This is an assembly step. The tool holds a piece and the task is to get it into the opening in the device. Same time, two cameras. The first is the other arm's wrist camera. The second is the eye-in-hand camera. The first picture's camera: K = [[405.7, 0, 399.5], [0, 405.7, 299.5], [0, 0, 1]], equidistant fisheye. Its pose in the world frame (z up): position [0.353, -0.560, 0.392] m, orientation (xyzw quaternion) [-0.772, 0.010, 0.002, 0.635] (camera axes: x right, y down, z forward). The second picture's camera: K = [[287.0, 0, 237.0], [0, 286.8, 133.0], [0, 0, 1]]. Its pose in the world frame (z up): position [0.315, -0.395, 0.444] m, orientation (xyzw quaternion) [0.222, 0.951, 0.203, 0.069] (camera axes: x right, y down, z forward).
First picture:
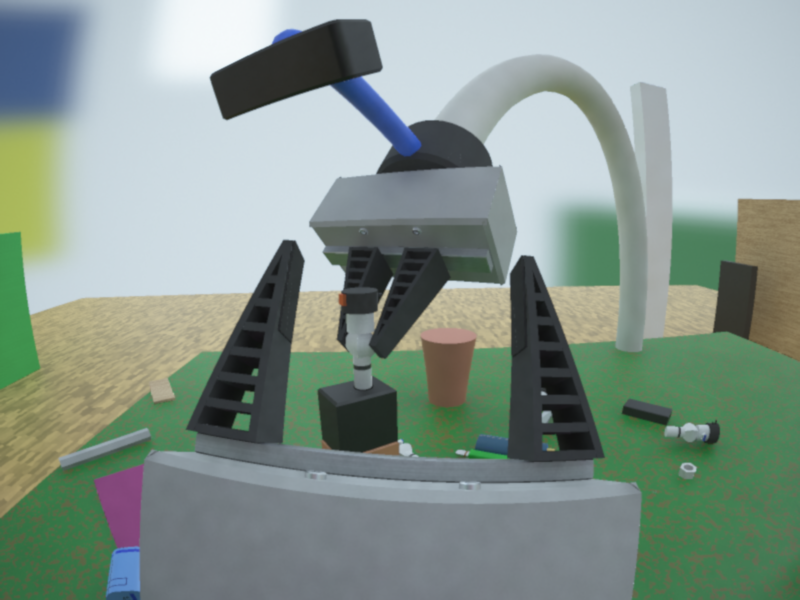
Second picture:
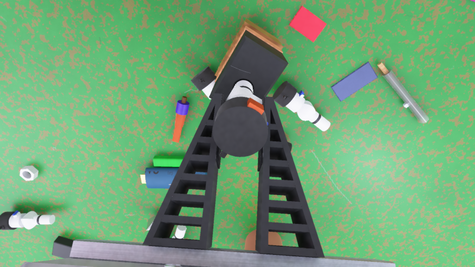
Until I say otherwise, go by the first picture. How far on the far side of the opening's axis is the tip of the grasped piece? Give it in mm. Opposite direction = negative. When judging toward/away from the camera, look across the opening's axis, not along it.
0

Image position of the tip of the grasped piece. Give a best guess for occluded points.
(363, 386)

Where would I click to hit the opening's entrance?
(363, 386)

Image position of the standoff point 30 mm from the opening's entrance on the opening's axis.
(361, 332)

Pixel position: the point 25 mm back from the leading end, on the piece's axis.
(361, 341)

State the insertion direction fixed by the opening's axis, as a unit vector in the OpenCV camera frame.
[0.02, 0.98, 0.19]

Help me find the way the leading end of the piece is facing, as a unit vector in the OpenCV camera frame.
[0.02, 0.98, 0.19]

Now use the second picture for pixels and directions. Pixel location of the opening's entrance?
(243, 89)

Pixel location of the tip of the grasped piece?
(243, 89)

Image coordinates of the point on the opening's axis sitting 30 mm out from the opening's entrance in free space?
(241, 110)

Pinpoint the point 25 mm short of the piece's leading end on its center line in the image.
(242, 106)

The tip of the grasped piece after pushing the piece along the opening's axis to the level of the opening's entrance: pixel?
(243, 89)

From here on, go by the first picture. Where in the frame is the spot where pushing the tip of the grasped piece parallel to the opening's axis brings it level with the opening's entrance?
(363, 386)
